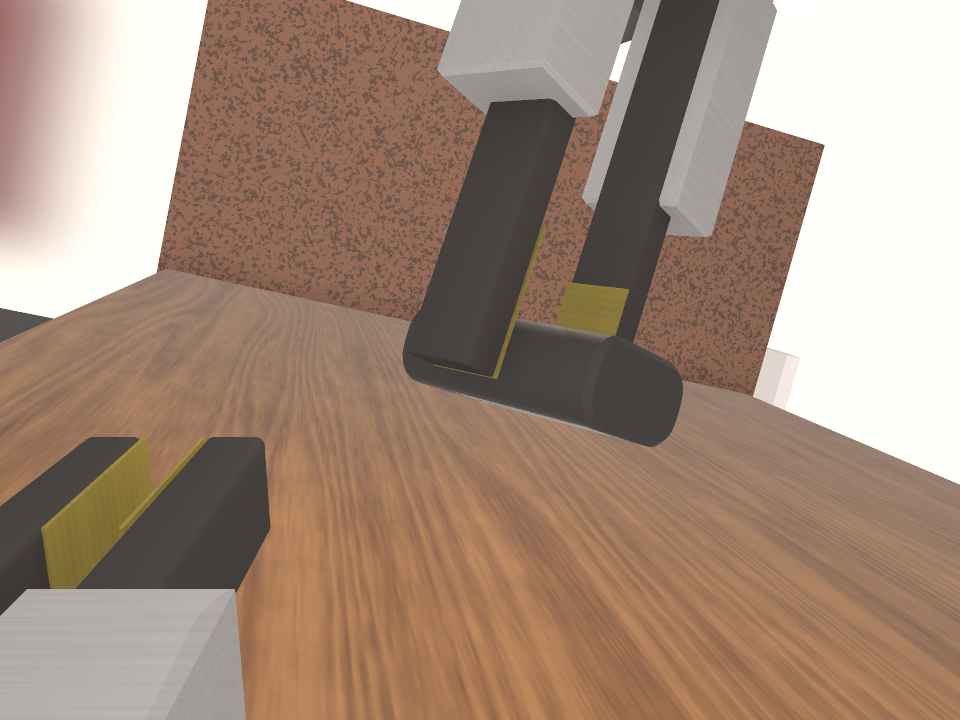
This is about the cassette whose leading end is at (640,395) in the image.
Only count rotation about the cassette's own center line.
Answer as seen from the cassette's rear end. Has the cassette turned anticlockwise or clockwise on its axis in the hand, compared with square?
clockwise
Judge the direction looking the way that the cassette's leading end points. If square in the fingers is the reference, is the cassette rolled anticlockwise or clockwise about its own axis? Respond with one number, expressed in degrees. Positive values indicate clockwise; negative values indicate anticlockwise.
4.1
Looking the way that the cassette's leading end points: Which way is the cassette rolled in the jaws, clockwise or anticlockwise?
clockwise
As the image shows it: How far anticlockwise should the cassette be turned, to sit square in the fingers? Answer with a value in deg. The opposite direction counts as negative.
-4.1
